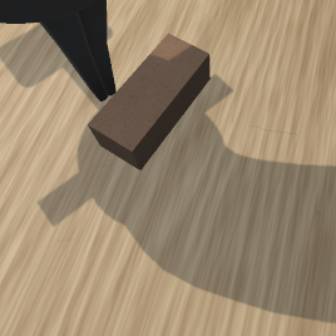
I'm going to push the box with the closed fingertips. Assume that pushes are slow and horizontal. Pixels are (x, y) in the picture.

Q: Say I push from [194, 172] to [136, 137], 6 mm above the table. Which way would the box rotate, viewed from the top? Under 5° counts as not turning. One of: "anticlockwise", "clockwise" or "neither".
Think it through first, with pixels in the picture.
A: In the picture, it goes mostly left.
The center of mass is at [155, 99]. Projected to the push's height, it's at [156, 105].
The push's line passes below the center of mass.
Pushing left, below the center of mass, turns it clockwise.
Answer: clockwise
